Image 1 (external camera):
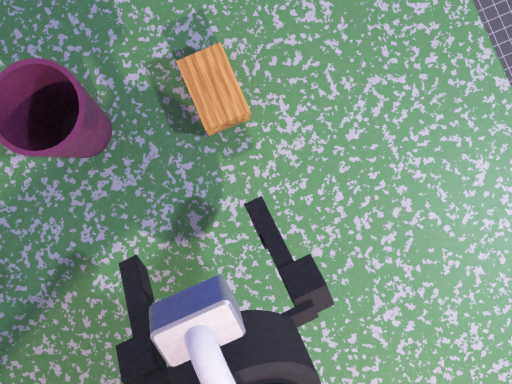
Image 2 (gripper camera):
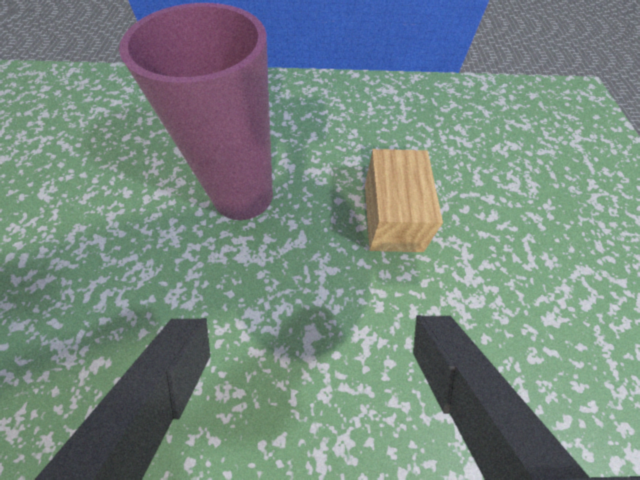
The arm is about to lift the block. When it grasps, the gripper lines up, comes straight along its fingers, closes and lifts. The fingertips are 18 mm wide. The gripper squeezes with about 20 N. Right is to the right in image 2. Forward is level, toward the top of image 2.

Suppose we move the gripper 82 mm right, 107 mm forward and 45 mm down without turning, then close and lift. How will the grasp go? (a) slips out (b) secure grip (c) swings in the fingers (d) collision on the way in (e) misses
d

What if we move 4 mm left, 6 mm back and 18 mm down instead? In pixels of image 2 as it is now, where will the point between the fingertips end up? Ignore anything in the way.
(303, 359)

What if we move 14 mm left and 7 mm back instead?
(277, 353)

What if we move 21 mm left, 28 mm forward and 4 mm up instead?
(265, 267)

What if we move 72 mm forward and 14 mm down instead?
(314, 209)
